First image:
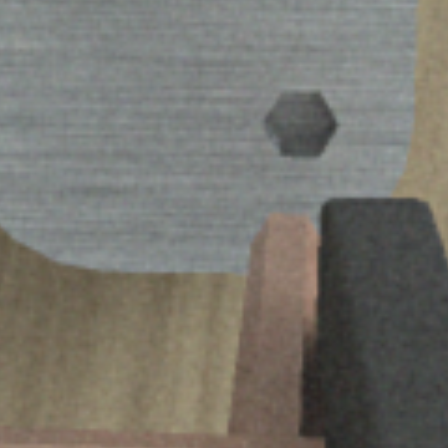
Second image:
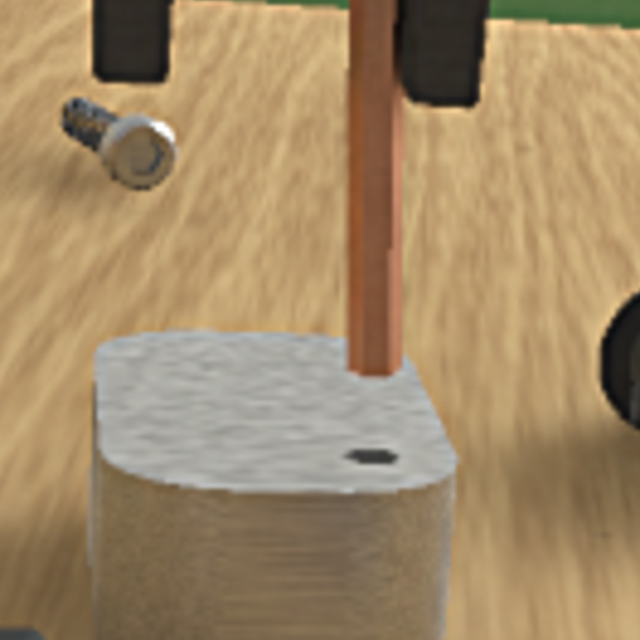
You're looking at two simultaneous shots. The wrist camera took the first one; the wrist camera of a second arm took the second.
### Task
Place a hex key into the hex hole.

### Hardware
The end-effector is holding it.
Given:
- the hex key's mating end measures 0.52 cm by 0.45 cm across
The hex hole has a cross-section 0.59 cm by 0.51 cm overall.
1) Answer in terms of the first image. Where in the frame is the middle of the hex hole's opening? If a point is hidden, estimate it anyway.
x=300, y=124

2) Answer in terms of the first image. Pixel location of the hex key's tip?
x=287, y=243

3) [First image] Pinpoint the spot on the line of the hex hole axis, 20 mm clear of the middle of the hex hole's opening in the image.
x=312, y=184

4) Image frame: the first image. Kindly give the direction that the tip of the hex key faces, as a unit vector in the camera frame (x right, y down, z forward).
[0.08, -0.17, 0.98]

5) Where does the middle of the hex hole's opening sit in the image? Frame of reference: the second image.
x=371, y=456

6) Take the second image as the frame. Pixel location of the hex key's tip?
x=373, y=372

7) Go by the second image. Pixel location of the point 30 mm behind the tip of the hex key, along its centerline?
x=376, y=53

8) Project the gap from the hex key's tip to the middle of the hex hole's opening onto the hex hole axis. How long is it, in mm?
10.3 mm

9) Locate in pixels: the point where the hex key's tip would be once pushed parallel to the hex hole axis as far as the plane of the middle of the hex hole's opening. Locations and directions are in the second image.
x=367, y=476

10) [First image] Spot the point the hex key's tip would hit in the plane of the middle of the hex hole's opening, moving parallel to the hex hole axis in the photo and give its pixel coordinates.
x=283, y=209

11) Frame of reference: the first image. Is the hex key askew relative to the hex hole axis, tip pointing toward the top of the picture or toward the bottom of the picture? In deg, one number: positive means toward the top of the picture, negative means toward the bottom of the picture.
-0.2

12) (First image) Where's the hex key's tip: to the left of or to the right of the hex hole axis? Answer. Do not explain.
Left

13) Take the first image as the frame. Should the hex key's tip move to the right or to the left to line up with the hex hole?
Right

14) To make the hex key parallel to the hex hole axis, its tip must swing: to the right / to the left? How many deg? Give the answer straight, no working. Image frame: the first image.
Left, 2.8 deg

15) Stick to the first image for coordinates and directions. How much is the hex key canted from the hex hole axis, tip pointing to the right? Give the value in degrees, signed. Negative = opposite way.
2.8

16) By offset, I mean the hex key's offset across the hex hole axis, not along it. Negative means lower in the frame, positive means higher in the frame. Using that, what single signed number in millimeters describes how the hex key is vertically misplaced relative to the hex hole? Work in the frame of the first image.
-6.6 mm

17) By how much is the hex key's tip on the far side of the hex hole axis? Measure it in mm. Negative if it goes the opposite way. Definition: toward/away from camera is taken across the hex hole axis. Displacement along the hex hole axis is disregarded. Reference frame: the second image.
-6.7

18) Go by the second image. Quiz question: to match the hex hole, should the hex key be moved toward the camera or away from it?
Away from it
